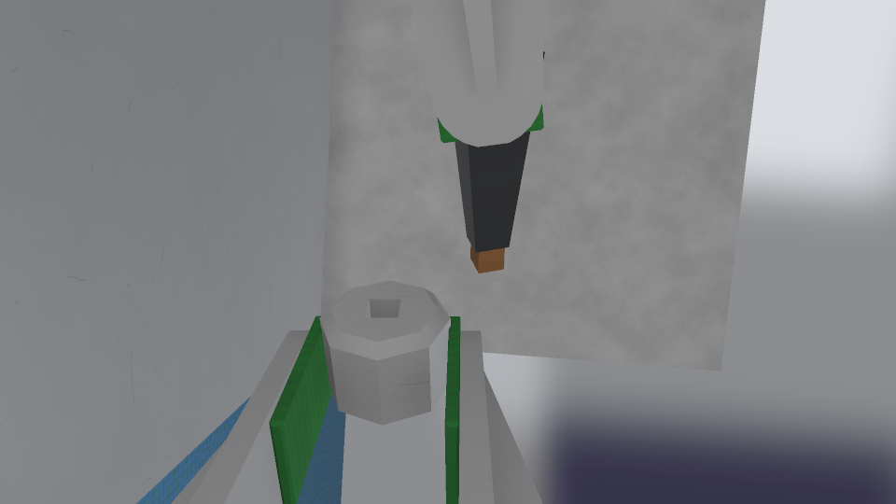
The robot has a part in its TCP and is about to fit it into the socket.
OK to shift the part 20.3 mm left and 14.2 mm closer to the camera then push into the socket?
Not yet. Swing the part's rear end 4.7° farther from the camera, pivoting on its tip. Roll it 16.1° clockwise, as seen from its rear end. Then make that move, and guide it straight in.

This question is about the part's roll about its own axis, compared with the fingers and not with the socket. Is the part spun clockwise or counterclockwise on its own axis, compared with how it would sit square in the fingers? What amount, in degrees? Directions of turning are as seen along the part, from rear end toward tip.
Counterclockwise, 16.1°
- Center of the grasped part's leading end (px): (487, 264)
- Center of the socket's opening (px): (383, 308)
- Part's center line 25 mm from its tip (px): (489, 151)
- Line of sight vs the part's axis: 55.2°
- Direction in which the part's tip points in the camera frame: [0.02, 0.83, 0.55]
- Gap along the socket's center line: 0.4 mm
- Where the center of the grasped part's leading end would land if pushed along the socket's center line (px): (487, 266)
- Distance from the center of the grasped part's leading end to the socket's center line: 24.8 mm
